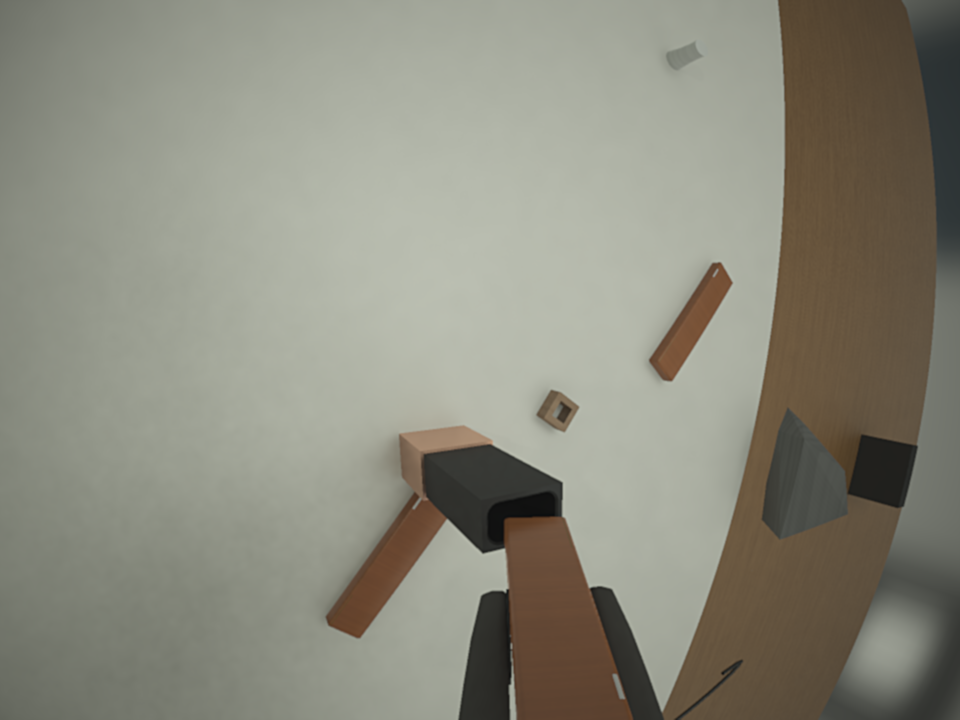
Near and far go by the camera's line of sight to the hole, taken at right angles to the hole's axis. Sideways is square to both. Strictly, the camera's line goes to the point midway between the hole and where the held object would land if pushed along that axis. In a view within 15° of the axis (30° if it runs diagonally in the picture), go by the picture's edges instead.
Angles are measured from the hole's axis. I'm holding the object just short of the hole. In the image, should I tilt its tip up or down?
Down
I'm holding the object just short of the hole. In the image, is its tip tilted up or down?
Up
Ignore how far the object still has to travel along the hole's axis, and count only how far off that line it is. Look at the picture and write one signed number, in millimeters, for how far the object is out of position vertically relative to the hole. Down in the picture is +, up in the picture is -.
+1 mm
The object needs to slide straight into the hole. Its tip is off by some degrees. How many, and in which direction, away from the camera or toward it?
19 degrees, away from the camera.
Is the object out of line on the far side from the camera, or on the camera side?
On the far side from the camera, 2 mm.
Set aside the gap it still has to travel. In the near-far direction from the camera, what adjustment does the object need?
Move it nearer the camera.
